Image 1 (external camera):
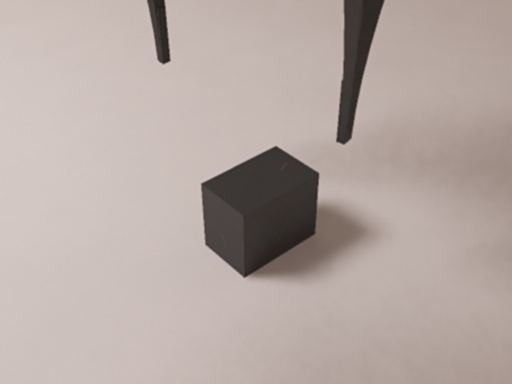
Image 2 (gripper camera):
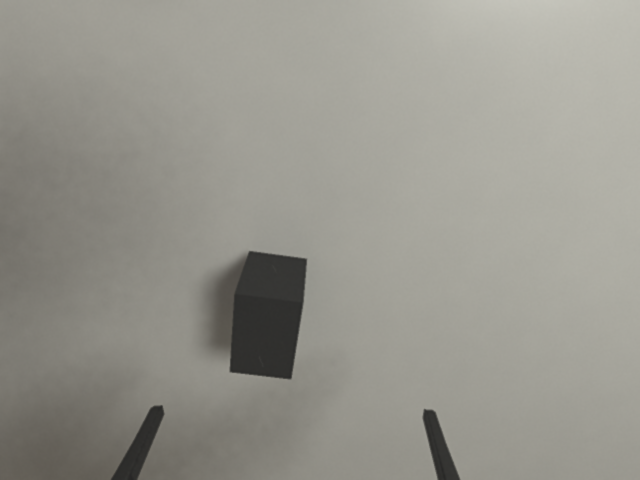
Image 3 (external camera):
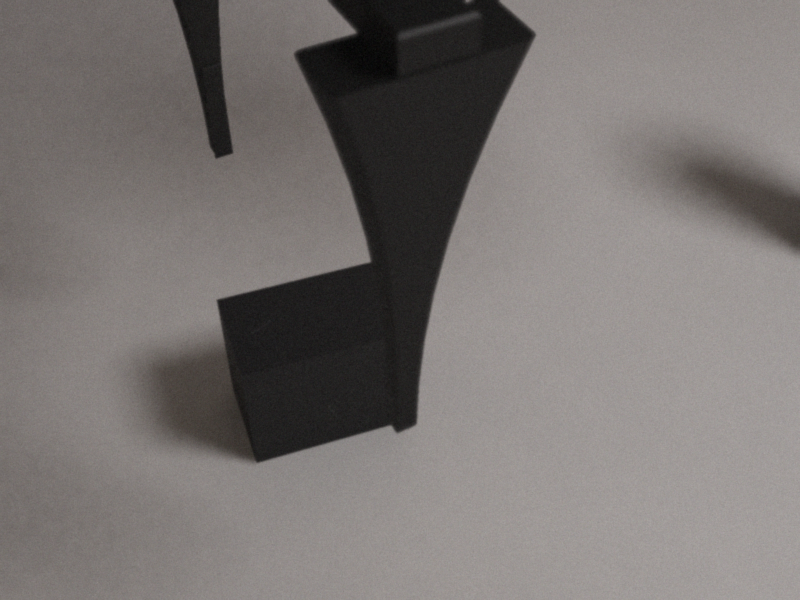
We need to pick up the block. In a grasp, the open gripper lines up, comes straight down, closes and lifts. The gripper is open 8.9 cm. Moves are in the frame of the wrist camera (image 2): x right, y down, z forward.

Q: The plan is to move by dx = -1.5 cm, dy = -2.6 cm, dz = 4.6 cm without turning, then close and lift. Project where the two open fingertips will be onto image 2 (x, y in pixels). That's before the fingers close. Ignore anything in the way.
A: (169, 311) and (364, 313)

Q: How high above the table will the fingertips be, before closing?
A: 1.0 cm

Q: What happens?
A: It's held firmly, and lifts cleanly.

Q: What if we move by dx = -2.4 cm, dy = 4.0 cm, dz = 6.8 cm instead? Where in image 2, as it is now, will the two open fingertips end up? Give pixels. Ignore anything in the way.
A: (167, 432) and (341, 434)

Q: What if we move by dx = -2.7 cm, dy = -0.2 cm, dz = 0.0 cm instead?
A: (84, 403) and (343, 407)

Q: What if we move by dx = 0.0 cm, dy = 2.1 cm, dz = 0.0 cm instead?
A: (163, 471) and (423, 475)
